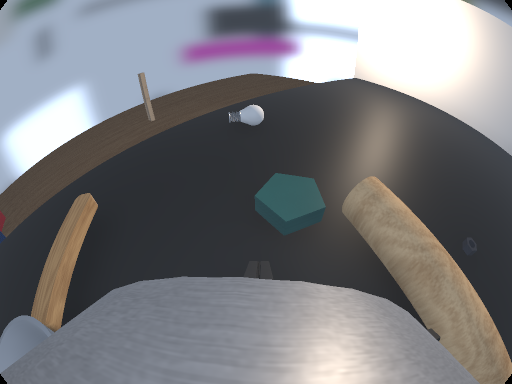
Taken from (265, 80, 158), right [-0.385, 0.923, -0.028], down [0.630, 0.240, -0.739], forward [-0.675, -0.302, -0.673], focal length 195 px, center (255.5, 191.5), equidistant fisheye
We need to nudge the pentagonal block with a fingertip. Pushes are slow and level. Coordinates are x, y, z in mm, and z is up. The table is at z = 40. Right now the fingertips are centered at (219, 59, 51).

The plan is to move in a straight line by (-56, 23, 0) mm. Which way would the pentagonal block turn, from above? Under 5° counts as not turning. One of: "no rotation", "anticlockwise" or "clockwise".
anticlockwise
